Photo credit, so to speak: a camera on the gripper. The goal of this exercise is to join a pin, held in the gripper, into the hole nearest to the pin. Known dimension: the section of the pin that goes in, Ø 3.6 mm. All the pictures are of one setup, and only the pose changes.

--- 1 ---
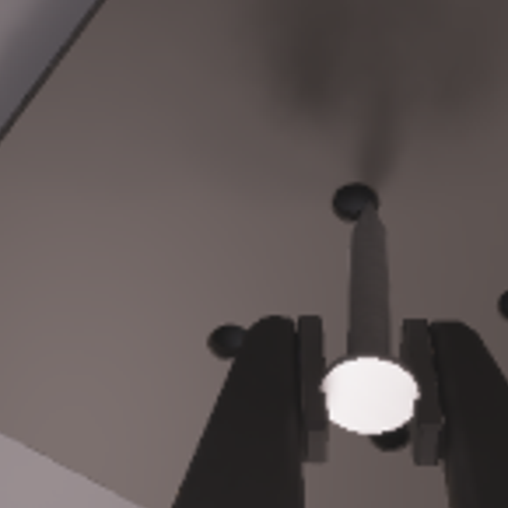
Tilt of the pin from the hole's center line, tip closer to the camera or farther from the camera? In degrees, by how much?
2° closer
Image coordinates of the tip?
(369, 204)
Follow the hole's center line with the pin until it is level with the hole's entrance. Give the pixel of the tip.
(369, 203)

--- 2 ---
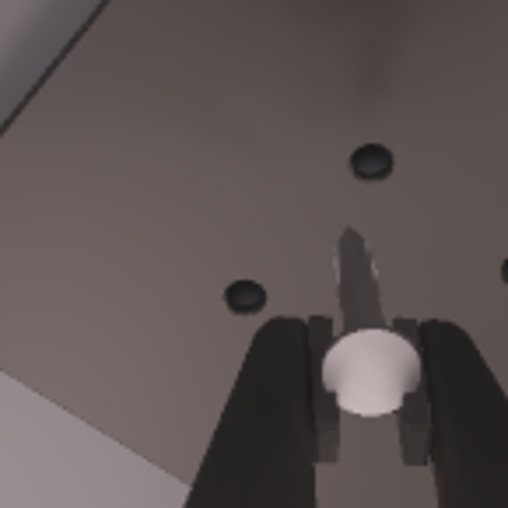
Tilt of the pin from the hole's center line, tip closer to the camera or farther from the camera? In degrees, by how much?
5° farther
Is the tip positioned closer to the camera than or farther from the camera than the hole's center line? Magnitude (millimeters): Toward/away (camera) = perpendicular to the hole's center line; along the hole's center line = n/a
1.8 mm farther
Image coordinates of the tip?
(348, 228)
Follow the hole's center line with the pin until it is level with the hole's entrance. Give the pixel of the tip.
(343, 182)
